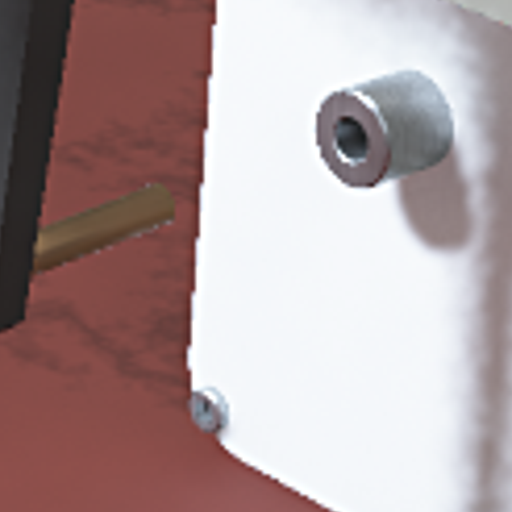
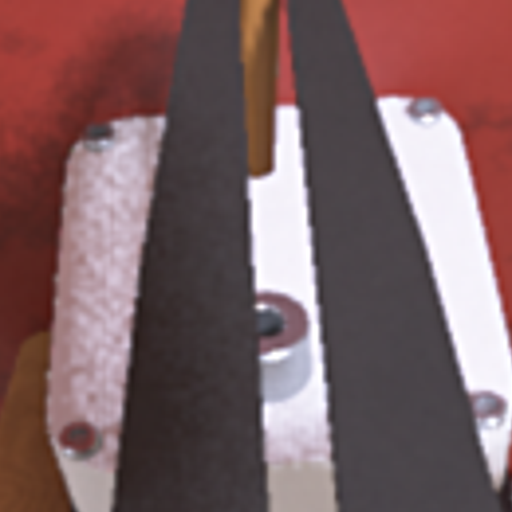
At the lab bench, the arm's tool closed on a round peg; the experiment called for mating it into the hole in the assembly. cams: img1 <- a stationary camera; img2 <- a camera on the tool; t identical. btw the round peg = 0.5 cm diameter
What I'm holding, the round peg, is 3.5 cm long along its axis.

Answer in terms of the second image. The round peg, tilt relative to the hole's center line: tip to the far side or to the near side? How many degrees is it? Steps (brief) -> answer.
If it were straight, the round peg would be seen about 45° from end-on
It's seen about 51° from end-on
Its back end leans 51 - 45 = 6° to the far side, so its tip points to the near side
Answer: Near side, 6 deg

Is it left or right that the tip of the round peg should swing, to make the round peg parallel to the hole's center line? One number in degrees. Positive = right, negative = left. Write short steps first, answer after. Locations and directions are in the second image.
Tip at (256, 166)
20 mm back along its center line: (258, 38)
If it were straight, that would be at (245, 49)
The difference has a component of 14.4 px right
At about 8.38 px/mm, that's 14.4 / 8.38 = 1.7 mm
Its back end leans asin(1.7 / 20) = 5° that way, so its tip points left
Answer: +5
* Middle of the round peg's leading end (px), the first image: (162, 203)
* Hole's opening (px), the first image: (350, 139)
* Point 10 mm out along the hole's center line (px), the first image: (295, 157)
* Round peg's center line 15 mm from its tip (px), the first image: (64, 241)
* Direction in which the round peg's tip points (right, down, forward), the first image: [0.79, -0.22, 0.57]
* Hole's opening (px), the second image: (265, 322)
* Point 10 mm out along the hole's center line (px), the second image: (260, 279)
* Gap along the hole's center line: 32.2 mm
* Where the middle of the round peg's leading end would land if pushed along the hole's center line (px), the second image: (270, 317)
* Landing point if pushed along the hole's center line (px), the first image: (345, 143)

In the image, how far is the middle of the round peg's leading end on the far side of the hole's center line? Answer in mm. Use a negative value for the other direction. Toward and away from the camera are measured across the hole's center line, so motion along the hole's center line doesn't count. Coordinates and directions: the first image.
+1.1

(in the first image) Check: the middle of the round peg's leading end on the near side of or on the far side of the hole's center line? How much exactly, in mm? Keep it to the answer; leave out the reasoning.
Far side, 1.1 mm
